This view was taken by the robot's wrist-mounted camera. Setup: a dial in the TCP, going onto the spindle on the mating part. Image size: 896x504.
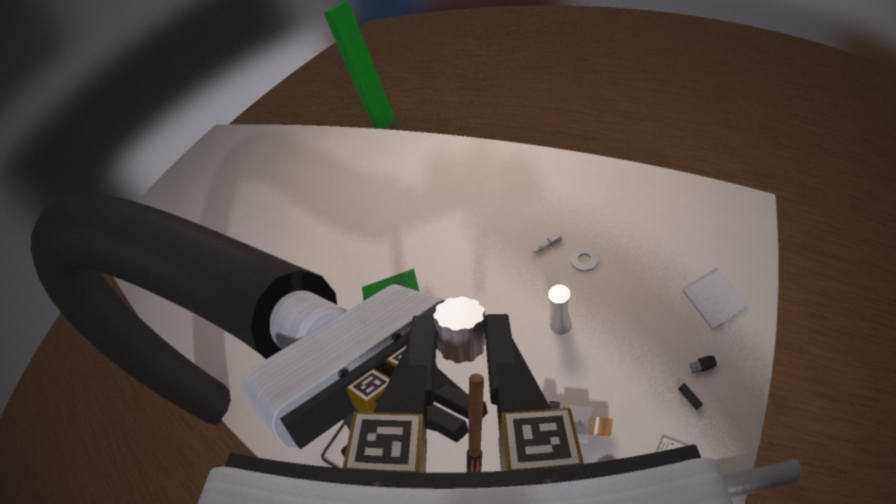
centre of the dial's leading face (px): (461, 346)
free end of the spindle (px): (476, 378)
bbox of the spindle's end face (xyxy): [470, 373, 482, 382]
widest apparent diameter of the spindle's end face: 12 px
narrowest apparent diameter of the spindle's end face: 9 px
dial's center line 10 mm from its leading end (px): (460, 323)
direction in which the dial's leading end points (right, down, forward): [0.06, 0.85, 0.53]
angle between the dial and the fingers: 89.4°
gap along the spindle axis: 10.2 mm

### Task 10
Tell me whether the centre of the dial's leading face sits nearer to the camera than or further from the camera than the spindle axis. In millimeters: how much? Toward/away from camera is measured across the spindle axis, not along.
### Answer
5.3 mm further

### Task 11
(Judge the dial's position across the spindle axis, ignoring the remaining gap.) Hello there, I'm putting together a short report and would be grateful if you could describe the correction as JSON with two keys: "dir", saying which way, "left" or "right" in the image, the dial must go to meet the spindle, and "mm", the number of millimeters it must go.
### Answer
{"dir": "right", "mm": 5.0}

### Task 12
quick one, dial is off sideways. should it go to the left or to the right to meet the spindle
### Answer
to the right
